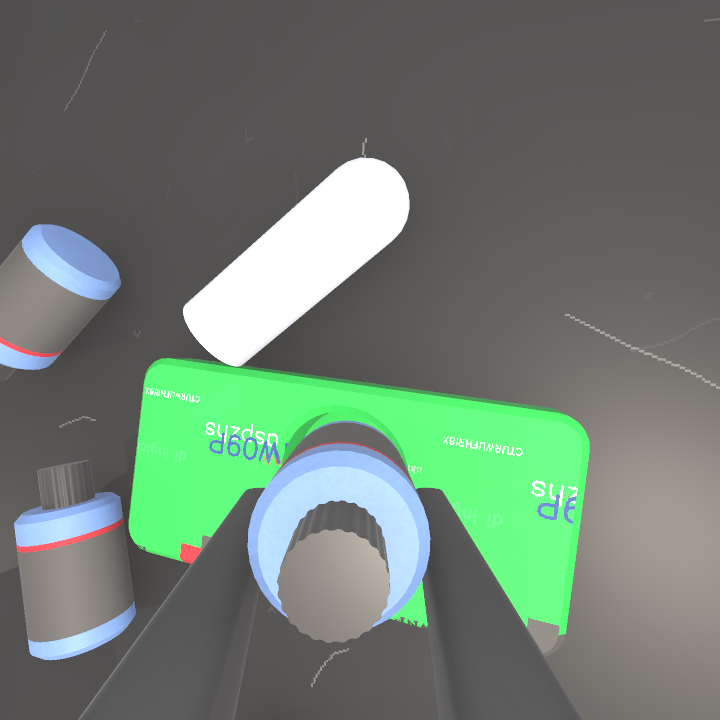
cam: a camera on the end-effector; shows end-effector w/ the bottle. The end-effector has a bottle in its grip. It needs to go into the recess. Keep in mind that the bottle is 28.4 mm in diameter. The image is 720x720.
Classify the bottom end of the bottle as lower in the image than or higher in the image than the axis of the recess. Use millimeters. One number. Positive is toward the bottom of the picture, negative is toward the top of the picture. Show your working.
Leading end at (346, 478), recess at (337, 477)
Gap along the axis ≈ 8.9 mm
Pushed straight in, it lands at (356, 470)
Its miss has a component of 8.4 px toward the top of the picture
Scale that way ≈ 3.84 px/mm
Offset = 8.4 / 3.84 = 2.2 mm
Final answer: -2.2

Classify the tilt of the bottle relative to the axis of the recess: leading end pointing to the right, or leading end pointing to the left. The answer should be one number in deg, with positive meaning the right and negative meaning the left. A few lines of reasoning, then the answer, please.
Leading end at (346, 478)
50 mm back along its center line: (335, 573)
If it were straight, that would be at (238, 565)
The difference has a component of 91.6 px to the right
At about 6.94 px/mm, that's 91.6 / 6.94 = 13.2 mm
Its back end leans asin(13.2 / 50) = 15° that way, so its leading end points to the left
Final answer: -15

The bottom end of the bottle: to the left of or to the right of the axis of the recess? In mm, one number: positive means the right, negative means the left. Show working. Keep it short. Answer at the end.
Leading end at (346, 478), recess at (337, 477)
Gap along the axis ≈ 8.9 mm
Pushed straight in, it lands at (356, 470)
Its miss has a component of 18.8 px to the right
Scale that way ≈ 3.67 px/mm
Offset = 18.8 / 3.67 = 5.1 mm
Final answer: +5.1
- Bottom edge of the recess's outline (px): (337, 542)
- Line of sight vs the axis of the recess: 23°
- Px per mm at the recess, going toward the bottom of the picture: 3.8
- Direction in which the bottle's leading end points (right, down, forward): [0.00, 0.01, 1.00]
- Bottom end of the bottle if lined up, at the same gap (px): (326, 485)
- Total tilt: 15°
